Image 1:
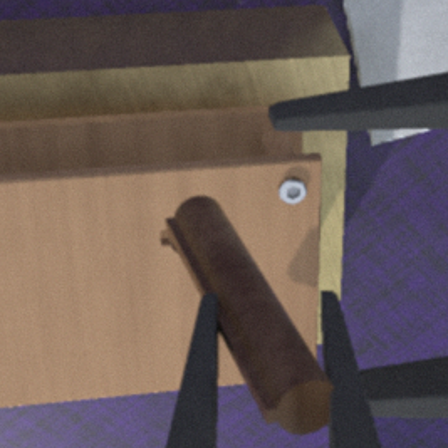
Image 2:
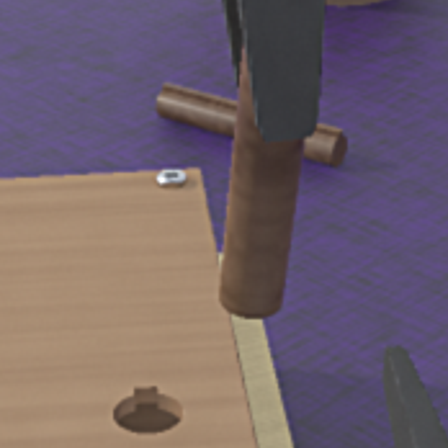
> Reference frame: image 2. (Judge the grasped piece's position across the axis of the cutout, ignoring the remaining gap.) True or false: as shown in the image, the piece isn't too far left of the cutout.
True

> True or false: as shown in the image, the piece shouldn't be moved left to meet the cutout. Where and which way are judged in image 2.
False

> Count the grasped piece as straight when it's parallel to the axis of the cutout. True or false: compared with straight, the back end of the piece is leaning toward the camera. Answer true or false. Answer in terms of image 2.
true

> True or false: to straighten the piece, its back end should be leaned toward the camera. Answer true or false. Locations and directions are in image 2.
false

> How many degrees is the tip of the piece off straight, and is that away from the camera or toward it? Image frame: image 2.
8.8°, away from the camera

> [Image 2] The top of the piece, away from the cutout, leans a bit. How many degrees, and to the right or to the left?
4.5° to the right

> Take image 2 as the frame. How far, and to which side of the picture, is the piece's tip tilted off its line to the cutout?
4.5° to the left

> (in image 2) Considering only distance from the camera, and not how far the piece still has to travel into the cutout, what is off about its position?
It is too far from the camera
